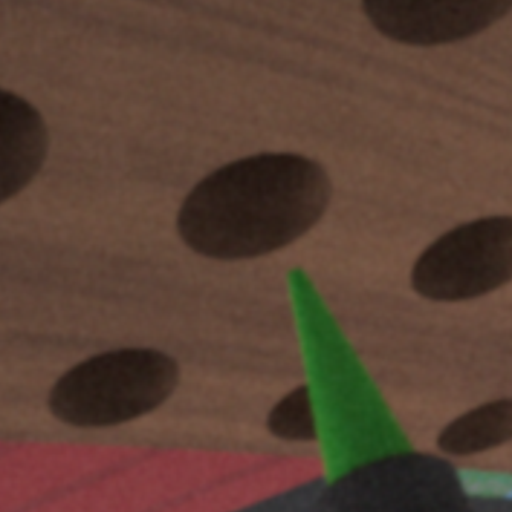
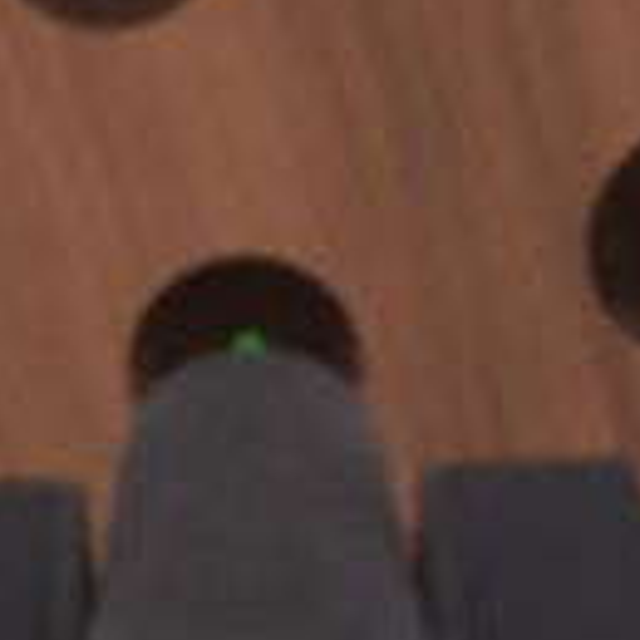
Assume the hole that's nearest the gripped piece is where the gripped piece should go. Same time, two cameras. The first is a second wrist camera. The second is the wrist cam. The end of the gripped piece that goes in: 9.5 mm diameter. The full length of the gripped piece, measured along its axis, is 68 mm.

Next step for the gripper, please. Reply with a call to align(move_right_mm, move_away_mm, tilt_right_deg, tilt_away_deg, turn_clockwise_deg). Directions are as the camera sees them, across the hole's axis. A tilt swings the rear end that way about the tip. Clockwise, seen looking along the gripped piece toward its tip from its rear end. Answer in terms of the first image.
align(-1.5, -3.3, 0, 0, 0)
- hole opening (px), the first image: (255, 208)
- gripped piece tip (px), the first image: (295, 273)
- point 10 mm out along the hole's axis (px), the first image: (282, 279)
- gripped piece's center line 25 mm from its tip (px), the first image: (375, 476)
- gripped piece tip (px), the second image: (248, 350)
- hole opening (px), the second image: (244, 372)
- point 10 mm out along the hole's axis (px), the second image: (245, 413)
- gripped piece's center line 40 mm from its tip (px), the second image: (254, 563)
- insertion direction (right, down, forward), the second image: [0.04, -0.39, 0.92]
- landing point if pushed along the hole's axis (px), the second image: (247, 322)
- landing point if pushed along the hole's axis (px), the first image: (275, 221)
